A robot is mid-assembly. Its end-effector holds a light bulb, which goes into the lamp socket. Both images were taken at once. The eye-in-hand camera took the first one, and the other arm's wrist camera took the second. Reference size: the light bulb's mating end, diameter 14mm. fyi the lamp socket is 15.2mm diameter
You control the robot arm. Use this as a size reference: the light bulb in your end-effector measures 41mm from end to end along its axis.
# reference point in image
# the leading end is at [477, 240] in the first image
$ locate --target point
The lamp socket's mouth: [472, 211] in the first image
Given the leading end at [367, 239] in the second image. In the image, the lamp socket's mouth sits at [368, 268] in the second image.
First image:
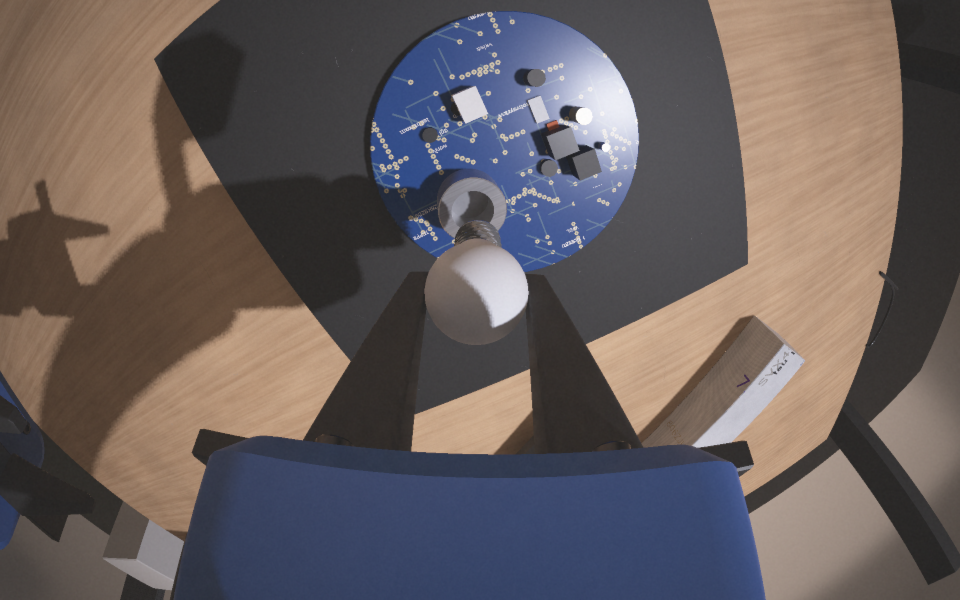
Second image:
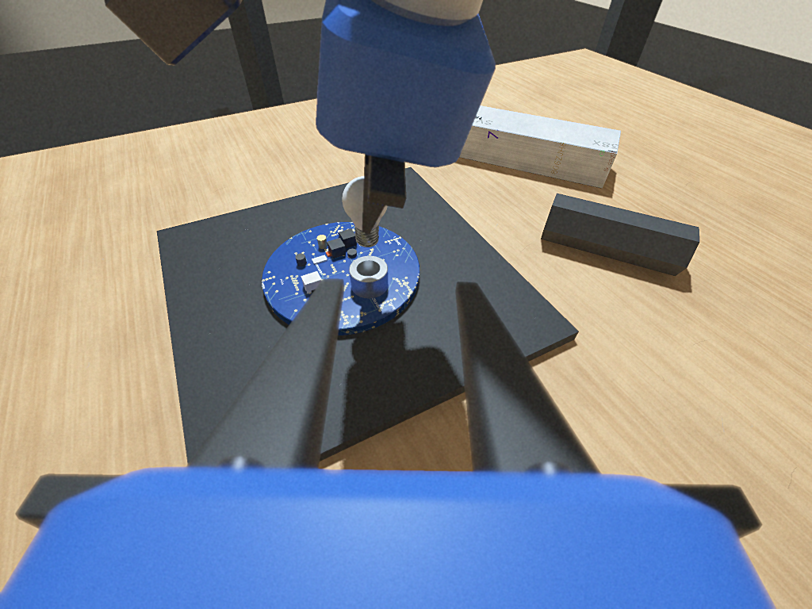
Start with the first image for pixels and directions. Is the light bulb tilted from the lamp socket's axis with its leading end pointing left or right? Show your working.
Leading end at [477, 240]
30 mm back along its center line: [476, 294]
If it were straight, that would be at [493, 290]
The difference has a component of 17.8 px left
At about 4.31 px/mm, that's 17.8 / 4.31 = 4.1 mm
Its rear end leans asin(4.1 / 30) = 8° that way, so its leading end points right
Answer: Right

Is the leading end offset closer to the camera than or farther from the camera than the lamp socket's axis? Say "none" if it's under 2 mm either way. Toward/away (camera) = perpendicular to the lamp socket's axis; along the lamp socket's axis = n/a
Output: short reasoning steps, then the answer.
The first image: leading end at [477, 240], lamp socket at [472, 211]
The second image: leading end at [367, 239], lamp socket at [368, 268]
Let g be the gap along the axis, d the offset away from the first image's camera, and s the offset to the right in the first image
s ≈ -1.5 mm
In the first image it looks 8.6 mm out along the axis: 0.34 g + 0.94 d + 0.02 s = 8.6
In the second image it looks 16.8 mm out along the axis: 0.74 g + 0.16 d + 0.66 s = 16.8
Solving: g = 23.9 mm, d = 0.5 mm
Answer: none

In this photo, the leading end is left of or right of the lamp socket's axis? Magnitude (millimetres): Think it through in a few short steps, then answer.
Leading end at [477, 240], lamp socket at [472, 211]
Gap along the axis ≈ 24.1 mm
Pushed straight in, it lands at [469, 214]
Its miss has a component of 4.4 px left
Scale that way ≈ 2.82 px/mm
Offset = 4.4 / 2.82 = 1.6 mm
Answer: 1.6 mm left
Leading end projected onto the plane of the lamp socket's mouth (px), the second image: [369, 269]

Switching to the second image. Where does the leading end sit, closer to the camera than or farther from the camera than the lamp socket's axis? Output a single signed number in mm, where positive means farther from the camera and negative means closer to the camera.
-1.4

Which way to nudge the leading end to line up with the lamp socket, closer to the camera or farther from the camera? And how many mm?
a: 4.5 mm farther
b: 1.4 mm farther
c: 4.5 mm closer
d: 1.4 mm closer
b
